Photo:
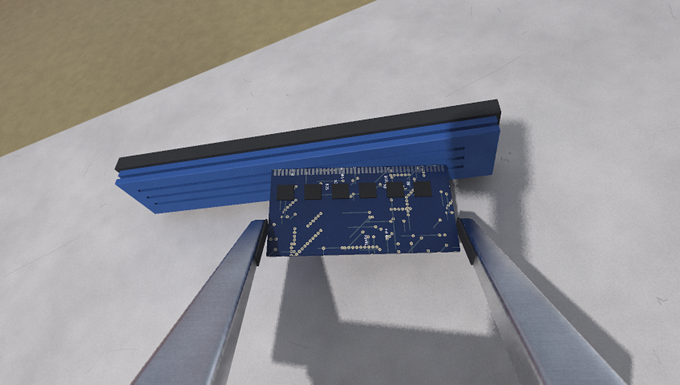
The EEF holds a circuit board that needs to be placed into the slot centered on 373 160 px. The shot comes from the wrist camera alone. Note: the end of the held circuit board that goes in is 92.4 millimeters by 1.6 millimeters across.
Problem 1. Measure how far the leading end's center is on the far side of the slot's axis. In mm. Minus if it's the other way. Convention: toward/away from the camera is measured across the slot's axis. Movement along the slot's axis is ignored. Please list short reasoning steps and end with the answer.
Leading end at (358, 167), slot at (373, 160)
Gap along the axis ≈ 3.2 mm
Pushed straight in, it lands at (358, 162)
Its miss has a component of 2.0 px away from the camera
Scale that way ≈ 1.13 px/mm
Offset = 2.0 / 1.13 = 1.8 mm
So: 1.8

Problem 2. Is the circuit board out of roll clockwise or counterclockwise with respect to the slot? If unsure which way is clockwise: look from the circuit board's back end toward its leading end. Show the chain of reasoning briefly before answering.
Across its leading end, its midline runs from (276, 169) to (441, 165)
Matched to the slot, that would run from (281, 177) to (444, 156)
So it's rolled about 13° clockwise
So: Clockwise

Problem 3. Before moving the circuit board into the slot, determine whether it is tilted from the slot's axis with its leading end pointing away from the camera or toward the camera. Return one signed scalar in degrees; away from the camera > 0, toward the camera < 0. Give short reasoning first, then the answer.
Leading end at (358, 167)
30 mm back along its center line: (361, 220)
If it were straight, that would be at (359, 217)
The difference has a component of 3.7 px away from the camera
At about 0.96 px/mm, that's 3.7 / 0.96 = 3.9 mm
Its back end leans asin(3.9 / 30) = 7° that way, so its leading end points toward the camera
So: -7

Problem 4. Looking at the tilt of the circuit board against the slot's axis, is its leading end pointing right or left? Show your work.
Leading end at (358, 167)
30 mm back along its center line: (361, 220)
If it were straight, that would be at (359, 217)
The difference has a component of 1.6 px right
At about 2.04 px/mm, that's 1.6 / 2.04 = 0.8 mm
Its back end leans asin(0.8 / 30) = 2° that way, so its leading end points left
So: Left

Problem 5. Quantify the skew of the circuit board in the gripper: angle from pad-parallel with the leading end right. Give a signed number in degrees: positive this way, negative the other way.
-1
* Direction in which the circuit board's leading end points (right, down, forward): [-0.02, -0.91, 0.42]
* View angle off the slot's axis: 53°
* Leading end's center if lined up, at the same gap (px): (373, 165)
